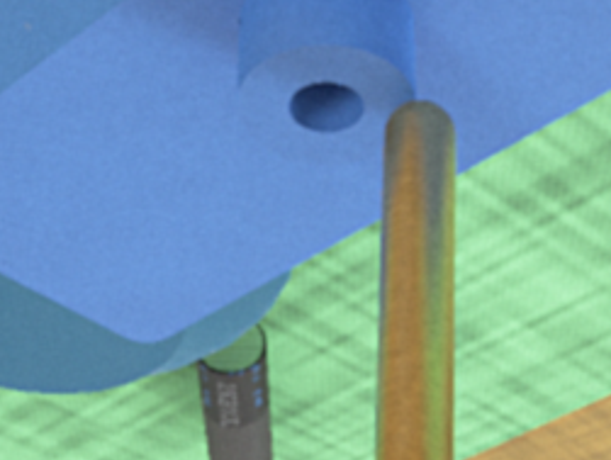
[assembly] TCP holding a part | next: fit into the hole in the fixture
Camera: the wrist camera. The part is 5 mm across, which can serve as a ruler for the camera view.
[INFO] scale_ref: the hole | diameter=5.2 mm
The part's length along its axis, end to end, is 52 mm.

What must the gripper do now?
Tilt the part's tail end 2 deg right and 5 deg toward the camera, pivoting on its tip. Shift the part 6 mm left. Then guide it straight in.
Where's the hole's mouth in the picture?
(326, 107)
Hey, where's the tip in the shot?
(420, 106)
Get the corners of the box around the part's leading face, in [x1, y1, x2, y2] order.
[403, 96, 436, 116]
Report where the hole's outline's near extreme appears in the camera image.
(325, 81)
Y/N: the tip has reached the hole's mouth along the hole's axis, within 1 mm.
Yes
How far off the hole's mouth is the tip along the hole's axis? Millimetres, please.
0 mm
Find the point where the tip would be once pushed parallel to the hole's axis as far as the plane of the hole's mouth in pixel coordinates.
(420, 104)
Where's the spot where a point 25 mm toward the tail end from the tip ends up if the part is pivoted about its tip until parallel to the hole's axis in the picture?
(431, 422)
